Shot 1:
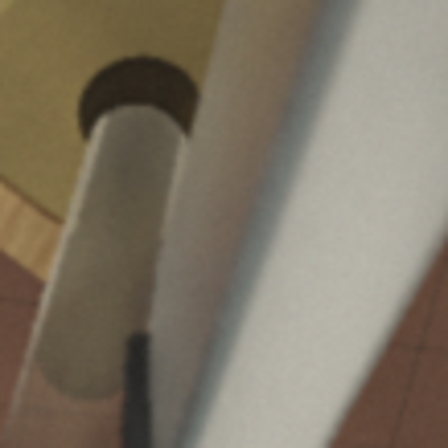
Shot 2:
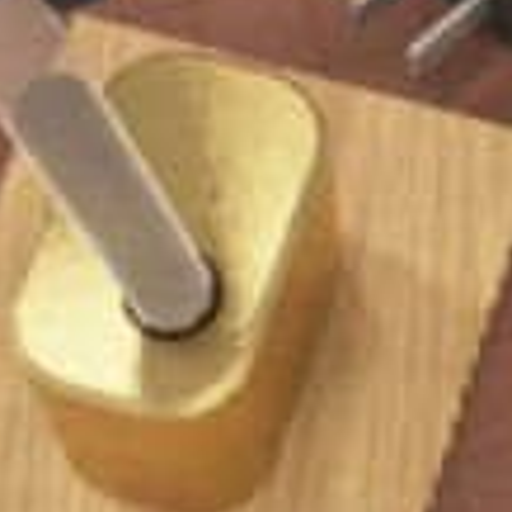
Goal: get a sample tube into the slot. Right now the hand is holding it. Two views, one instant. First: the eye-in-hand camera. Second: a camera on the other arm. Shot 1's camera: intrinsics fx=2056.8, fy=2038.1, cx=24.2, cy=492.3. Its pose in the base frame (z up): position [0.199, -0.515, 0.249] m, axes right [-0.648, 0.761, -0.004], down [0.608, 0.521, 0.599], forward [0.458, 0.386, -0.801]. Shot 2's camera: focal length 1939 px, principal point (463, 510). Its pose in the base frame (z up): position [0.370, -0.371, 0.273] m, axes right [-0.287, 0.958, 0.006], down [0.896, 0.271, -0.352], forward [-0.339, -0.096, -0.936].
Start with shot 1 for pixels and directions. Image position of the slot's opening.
(140, 113)
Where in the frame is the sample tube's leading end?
(139, 147)
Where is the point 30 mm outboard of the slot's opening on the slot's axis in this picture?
(152, 250)
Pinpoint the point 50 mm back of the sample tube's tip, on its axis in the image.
(81, 383)
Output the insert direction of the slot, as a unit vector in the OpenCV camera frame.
[0.00, -0.60, 0.80]
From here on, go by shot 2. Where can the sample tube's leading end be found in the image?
(173, 295)
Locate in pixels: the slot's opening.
(172, 293)
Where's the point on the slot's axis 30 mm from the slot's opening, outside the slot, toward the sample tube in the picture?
(137, 175)
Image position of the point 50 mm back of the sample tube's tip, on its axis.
(40, 90)
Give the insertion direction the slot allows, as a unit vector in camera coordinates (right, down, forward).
[-0.01, 0.35, 0.94]
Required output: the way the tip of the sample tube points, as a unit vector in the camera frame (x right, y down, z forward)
[0.14, 0.33, 0.93]
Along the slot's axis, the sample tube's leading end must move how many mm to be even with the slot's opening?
3.5 mm
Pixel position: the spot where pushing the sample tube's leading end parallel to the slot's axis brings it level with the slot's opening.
(177, 307)
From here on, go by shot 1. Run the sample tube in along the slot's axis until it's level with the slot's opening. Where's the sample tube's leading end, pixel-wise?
(137, 132)
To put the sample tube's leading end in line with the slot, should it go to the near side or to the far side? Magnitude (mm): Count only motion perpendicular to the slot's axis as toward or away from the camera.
near side, 2.2 mm
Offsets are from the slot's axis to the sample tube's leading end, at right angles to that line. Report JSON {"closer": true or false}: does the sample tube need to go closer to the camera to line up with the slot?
{"closer": true}
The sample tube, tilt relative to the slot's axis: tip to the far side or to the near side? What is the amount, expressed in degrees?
far side, 3.2 deg
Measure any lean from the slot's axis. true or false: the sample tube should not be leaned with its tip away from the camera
true
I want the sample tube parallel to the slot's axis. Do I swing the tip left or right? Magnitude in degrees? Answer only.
left, 8.0 deg
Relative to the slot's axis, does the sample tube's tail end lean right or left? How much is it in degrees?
left, 8.0 deg
